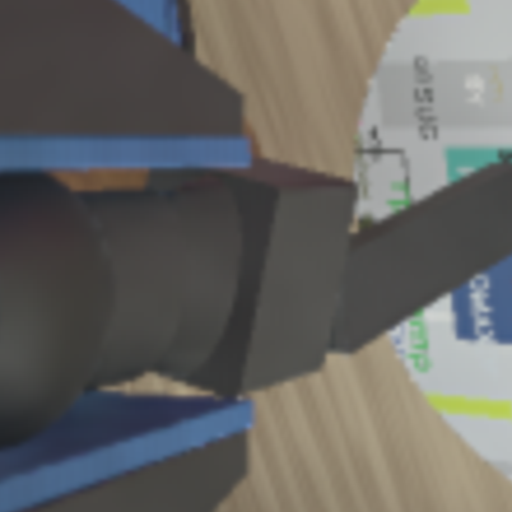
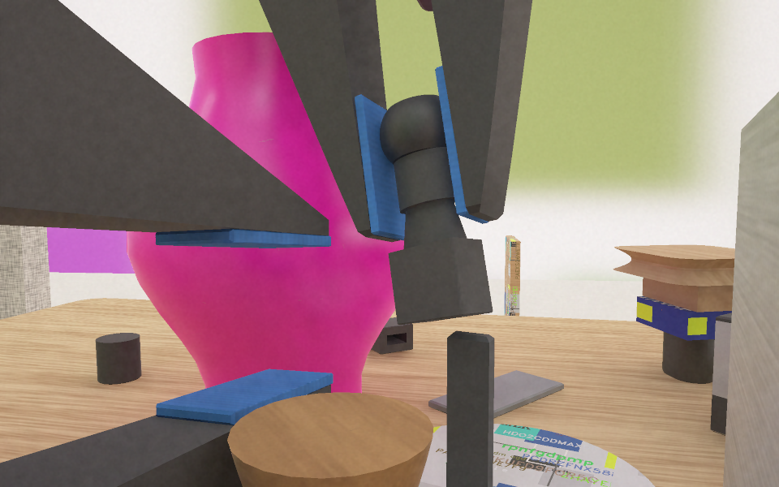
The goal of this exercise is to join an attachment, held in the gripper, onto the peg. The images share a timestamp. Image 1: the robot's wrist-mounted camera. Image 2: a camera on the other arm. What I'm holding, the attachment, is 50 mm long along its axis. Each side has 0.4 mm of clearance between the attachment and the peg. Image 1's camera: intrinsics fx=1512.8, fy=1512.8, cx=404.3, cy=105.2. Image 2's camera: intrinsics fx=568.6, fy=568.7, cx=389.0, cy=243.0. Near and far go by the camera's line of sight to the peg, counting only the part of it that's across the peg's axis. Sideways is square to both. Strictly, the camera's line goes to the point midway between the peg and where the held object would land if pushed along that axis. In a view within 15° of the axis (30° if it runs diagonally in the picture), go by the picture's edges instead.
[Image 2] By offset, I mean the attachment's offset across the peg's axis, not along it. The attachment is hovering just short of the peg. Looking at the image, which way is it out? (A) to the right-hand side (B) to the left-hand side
B
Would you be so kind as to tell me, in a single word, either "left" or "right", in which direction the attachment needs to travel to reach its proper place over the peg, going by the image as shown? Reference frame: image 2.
right
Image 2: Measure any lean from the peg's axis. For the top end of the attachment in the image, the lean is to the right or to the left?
left
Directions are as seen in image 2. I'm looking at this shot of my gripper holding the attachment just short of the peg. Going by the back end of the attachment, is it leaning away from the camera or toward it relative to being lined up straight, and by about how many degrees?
Away from the camera, 13.5°
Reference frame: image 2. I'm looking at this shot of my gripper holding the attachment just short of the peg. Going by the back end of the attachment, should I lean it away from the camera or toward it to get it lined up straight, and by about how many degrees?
Toward the camera, 13.5°
